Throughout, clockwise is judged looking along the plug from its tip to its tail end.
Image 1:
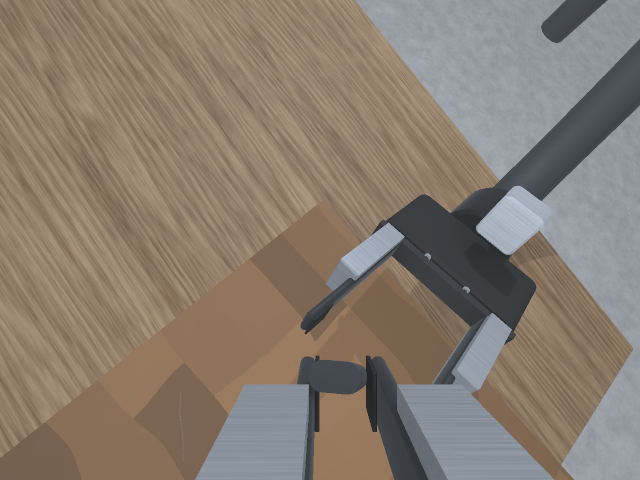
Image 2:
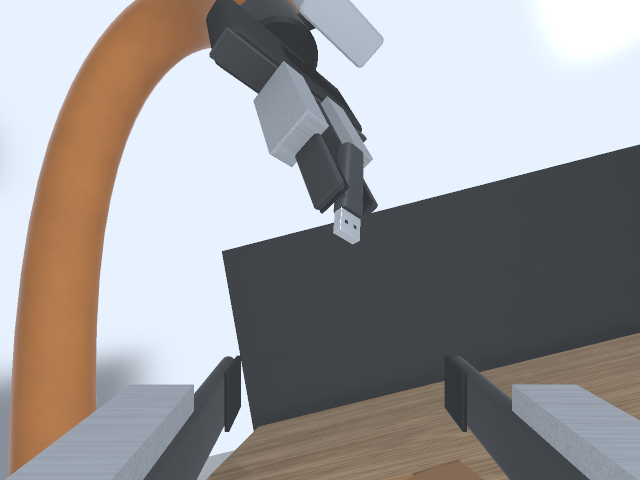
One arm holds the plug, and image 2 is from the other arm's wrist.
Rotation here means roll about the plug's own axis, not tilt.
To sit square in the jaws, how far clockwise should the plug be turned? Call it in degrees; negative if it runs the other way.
5
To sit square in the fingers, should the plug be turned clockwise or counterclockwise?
clockwise
